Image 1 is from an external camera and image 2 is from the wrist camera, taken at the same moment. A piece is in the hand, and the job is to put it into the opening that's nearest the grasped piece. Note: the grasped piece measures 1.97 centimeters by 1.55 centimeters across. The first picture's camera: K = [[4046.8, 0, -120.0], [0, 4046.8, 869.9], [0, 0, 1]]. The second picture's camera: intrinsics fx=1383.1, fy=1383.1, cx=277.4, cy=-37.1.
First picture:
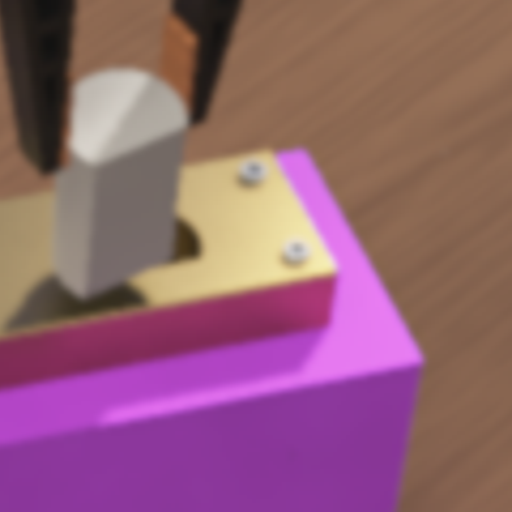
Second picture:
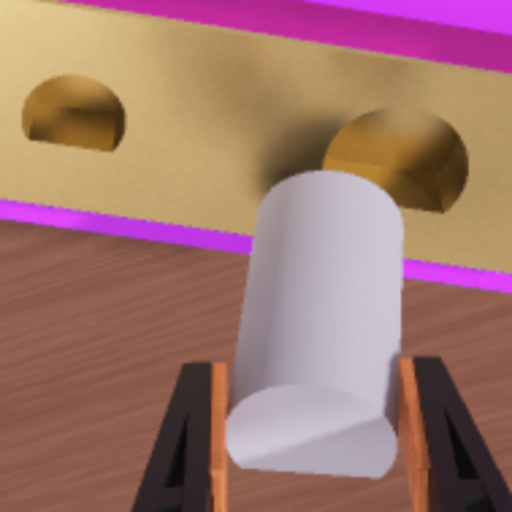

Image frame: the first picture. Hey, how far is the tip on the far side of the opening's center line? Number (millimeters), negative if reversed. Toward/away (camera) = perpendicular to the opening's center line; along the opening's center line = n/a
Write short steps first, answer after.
The first picture: tip at [111, 254], opening at [142, 245]
The second picture: tip at [329, 225], opening at [395, 170]
Let g be the gap along the axis, d the offset away from the first picture's camera, and s the offset to the right in the first picture
s ≈ -4.9 mm
In the first picture it looks -2.0 mm out along the axis: 0.75 g + 0.66 d = -2.0
In the second picture it looks 5.8 mm out along the axis: 0.55 g - 0.59 d + 0.59 s = 5.8
Solving: g = 5.7 mm, d = -9.5 mm
Answer: -9.5
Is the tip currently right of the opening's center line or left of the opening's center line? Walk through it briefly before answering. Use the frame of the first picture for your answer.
Tip at [111, 254], opening at [142, 245]
Gap along the axis ≈ 5.7 mm
Pushed straight in, it lands at [108, 280]
Its miss has a component of 29.8 px left
Scale that way ≈ 6.09 px/mm
Offset = 29.8 / 6.09 = 4.9 mm
Answer: left
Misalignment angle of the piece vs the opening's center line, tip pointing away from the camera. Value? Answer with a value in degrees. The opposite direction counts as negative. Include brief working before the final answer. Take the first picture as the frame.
Tip at [111, 254]
30 mm back along its center line: [121, 138]
If it were straight, that would be at [125, 110]
The difference has a component of 25.0 px toward the camera
At about 4.16 px/mm, that's 25.0 / 4.16 = 6.0 mm
Its rear end leans asin(6.0 / 30) = 12° that way, so its tip points away from the camera
Answer: 12
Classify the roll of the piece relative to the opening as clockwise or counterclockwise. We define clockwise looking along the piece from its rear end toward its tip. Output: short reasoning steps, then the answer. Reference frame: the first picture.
Across its tip, its midline runs from [58, 277] to [163, 231]
Matched to the opening, that would run from [54, 268] to [168, 240]
So it's rolled about 11° counterclockwise
Answer: counterclockwise
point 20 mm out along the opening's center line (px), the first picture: [152, 151]
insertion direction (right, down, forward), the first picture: [-0.03, 0.64, 0.77]
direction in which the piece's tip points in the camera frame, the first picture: [0.00, 0.47, 0.88]
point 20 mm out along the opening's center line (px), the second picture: [412, 258]
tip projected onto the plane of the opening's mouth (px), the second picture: [327, 201]
